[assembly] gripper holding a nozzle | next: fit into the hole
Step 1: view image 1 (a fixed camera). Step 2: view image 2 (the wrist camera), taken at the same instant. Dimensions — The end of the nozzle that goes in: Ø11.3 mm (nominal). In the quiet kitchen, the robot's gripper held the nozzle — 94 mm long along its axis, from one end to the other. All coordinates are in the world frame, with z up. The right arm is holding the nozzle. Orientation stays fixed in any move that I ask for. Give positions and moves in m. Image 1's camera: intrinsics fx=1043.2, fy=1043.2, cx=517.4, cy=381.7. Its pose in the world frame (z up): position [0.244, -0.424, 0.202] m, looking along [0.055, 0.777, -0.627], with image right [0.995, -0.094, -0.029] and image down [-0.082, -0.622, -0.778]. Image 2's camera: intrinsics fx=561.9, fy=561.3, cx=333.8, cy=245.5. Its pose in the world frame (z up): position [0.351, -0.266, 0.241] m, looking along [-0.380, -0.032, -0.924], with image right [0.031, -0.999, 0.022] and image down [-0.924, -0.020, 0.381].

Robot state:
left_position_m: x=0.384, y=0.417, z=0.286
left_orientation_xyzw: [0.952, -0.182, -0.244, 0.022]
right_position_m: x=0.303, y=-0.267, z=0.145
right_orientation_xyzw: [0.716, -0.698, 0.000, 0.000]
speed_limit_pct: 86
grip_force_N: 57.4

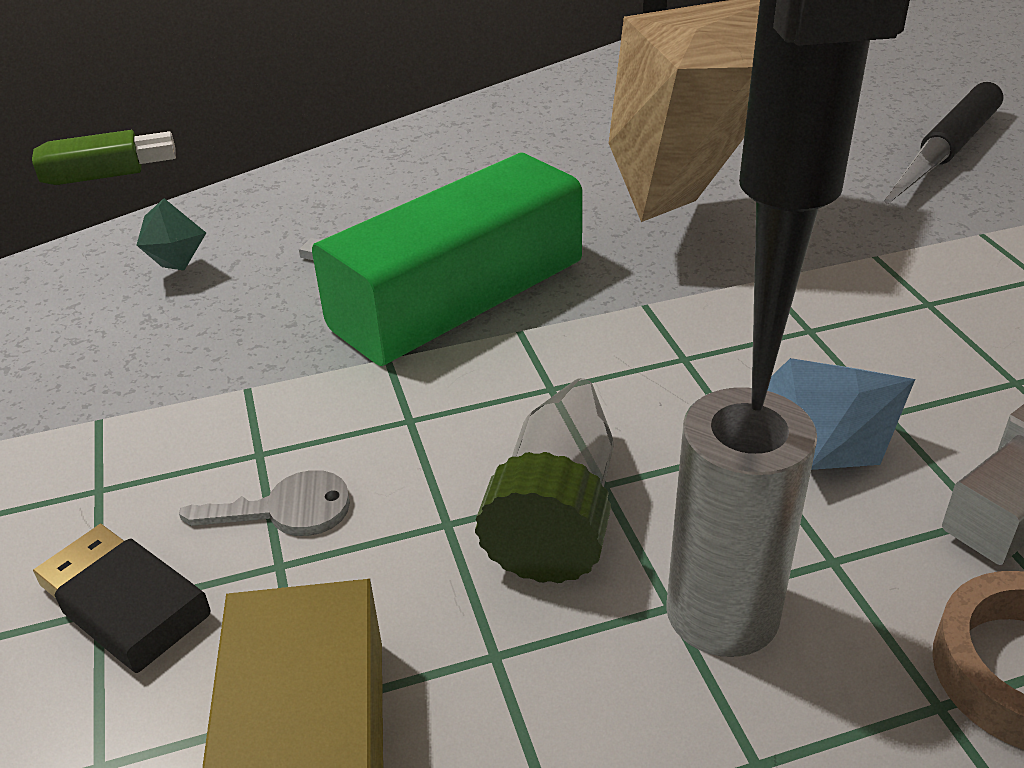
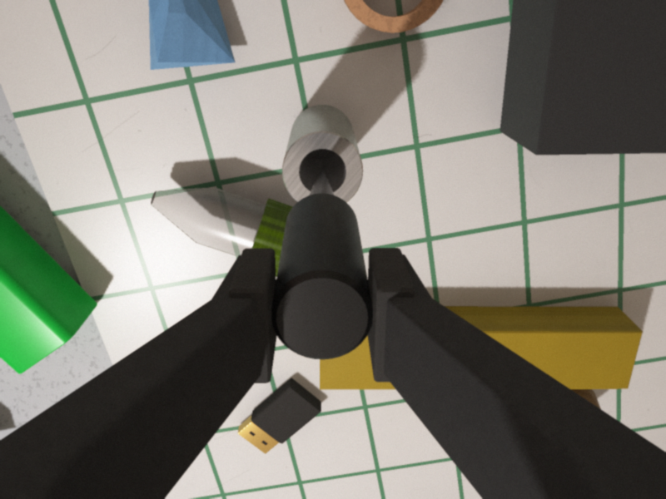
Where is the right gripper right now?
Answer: x=0.303, y=-0.267, z=0.145
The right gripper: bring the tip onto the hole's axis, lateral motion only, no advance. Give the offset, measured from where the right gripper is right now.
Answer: x=-0.001, y=0.000, z=0.000
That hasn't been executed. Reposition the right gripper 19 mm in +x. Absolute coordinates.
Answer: x=0.322, y=-0.267, z=0.145
